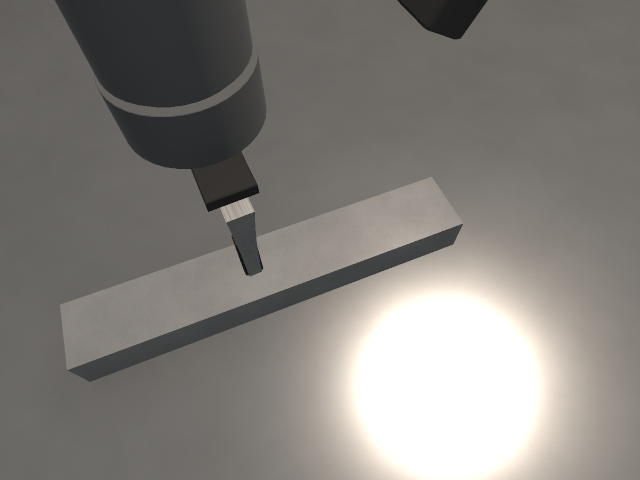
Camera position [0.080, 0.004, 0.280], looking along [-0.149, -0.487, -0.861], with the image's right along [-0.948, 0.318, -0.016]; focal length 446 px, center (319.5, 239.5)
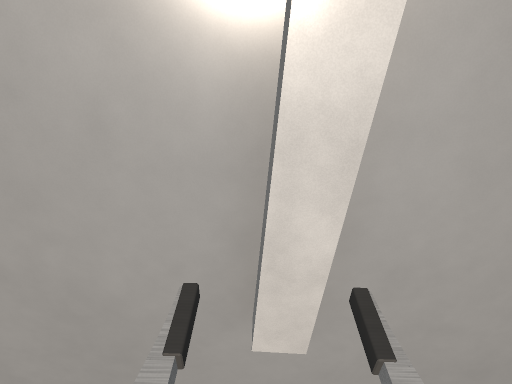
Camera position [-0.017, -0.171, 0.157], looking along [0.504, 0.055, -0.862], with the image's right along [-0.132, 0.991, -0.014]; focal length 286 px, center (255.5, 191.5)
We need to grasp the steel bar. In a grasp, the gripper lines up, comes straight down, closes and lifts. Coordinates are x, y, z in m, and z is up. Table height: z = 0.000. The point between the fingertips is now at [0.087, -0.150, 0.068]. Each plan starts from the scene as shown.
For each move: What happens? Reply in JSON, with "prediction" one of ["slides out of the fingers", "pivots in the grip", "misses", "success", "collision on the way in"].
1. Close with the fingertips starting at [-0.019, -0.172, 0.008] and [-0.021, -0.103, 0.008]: {"prediction": "pivots in the grip"}
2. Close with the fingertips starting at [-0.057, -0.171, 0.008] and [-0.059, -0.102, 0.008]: {"prediction": "pivots in the grip"}
